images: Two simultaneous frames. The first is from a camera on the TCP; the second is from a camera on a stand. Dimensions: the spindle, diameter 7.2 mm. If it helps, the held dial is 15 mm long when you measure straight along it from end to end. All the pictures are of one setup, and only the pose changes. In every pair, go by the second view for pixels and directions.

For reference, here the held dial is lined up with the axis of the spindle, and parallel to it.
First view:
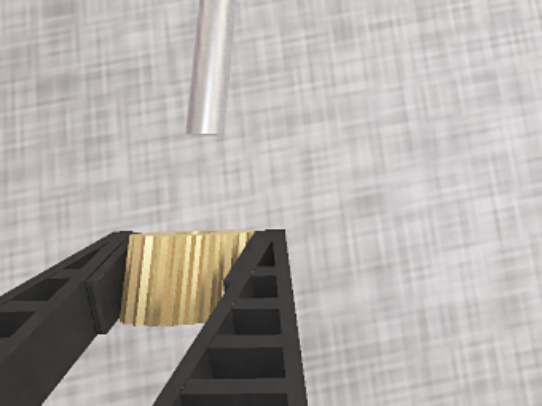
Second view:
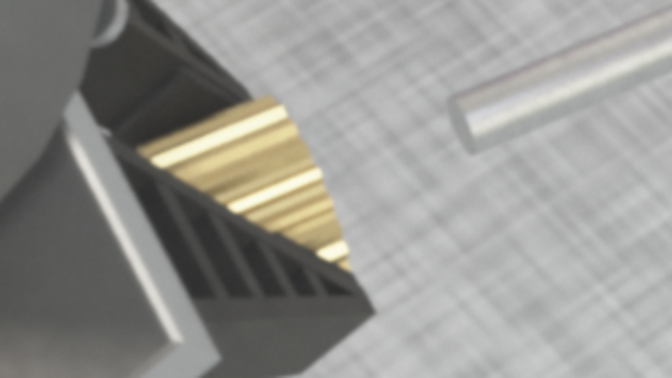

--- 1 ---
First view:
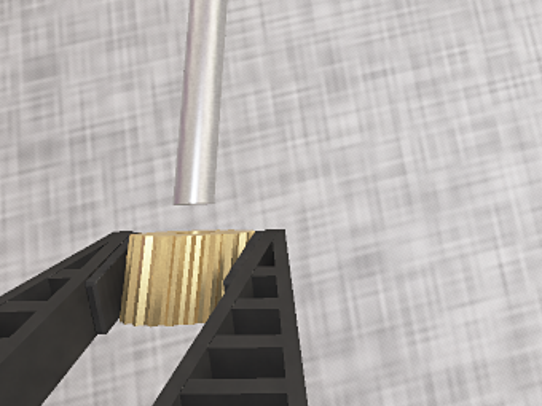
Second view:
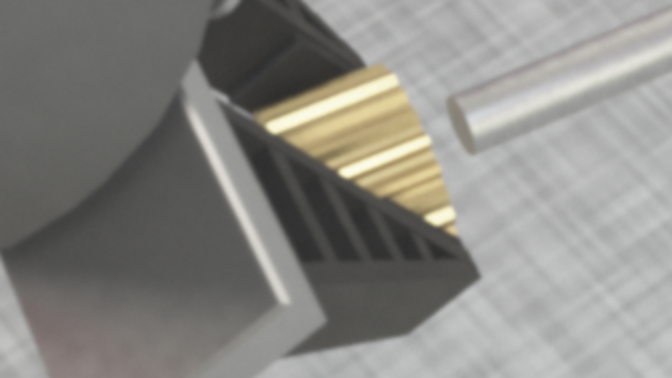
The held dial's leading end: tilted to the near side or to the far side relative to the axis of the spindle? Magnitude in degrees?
3.2° to the near side

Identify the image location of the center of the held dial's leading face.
[416, 156]

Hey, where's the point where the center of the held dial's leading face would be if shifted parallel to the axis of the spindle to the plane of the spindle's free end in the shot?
[458, 138]

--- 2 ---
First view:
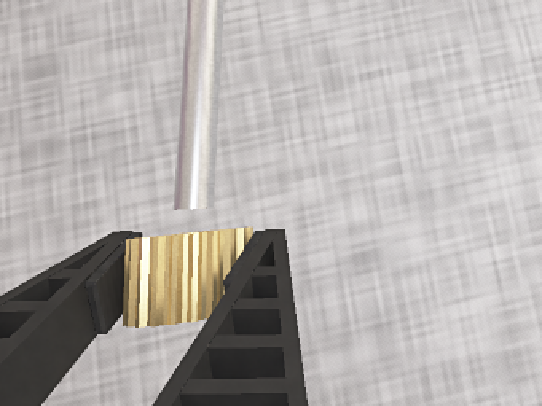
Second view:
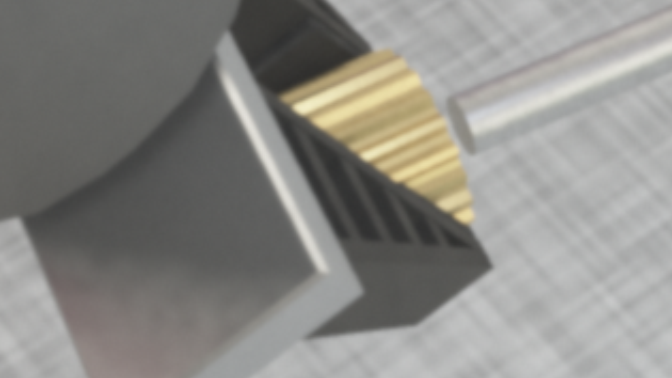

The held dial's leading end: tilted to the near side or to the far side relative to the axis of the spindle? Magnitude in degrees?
1.4° to the far side

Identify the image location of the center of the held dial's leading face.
[424, 141]

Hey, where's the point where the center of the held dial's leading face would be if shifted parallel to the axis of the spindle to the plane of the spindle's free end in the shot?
[461, 126]

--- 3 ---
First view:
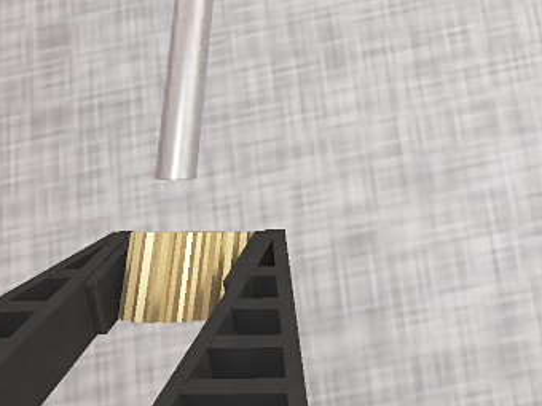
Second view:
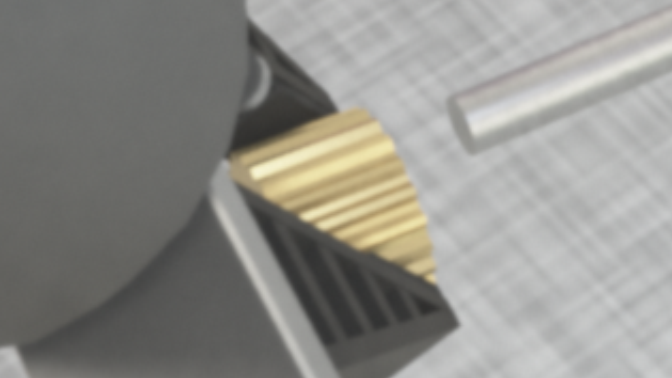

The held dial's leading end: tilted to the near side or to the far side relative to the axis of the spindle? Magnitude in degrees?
1.9° to the far side

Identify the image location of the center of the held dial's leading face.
[392, 201]

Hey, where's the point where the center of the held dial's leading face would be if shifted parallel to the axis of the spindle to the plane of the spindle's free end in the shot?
[471, 167]

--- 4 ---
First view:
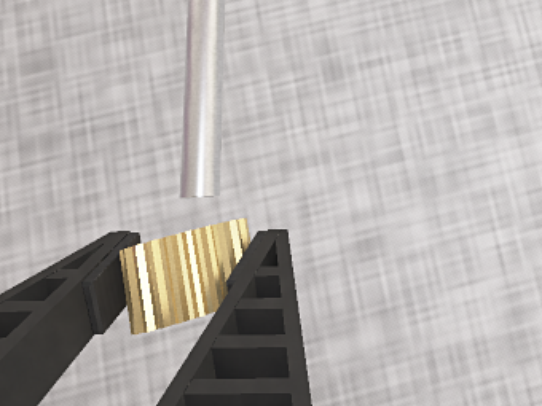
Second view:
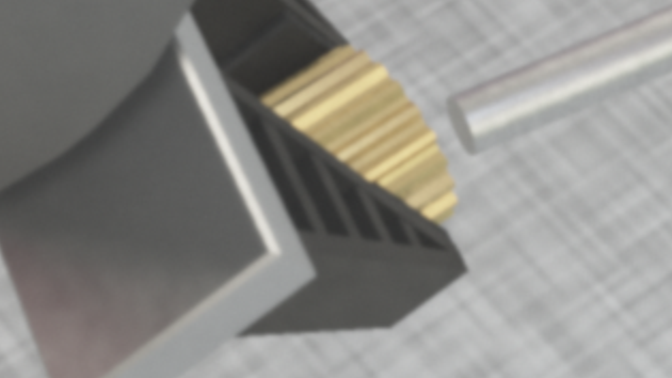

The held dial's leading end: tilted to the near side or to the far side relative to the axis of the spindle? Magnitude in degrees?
5.6° to the far side

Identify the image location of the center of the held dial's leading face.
[395, 132]

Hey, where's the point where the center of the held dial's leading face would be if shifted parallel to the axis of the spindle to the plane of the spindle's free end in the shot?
[450, 109]

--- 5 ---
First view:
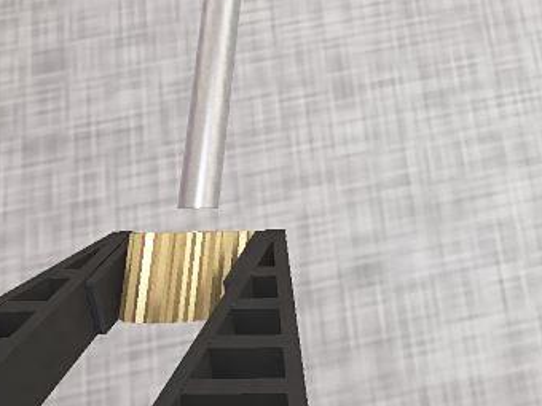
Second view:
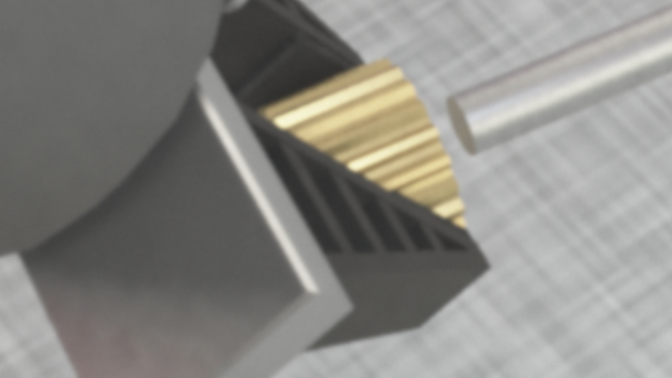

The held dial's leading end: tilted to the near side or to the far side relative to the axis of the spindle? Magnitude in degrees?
0.4° to the near side

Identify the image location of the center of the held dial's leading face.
[420, 150]

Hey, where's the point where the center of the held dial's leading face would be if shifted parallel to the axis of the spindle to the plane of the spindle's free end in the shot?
[455, 136]
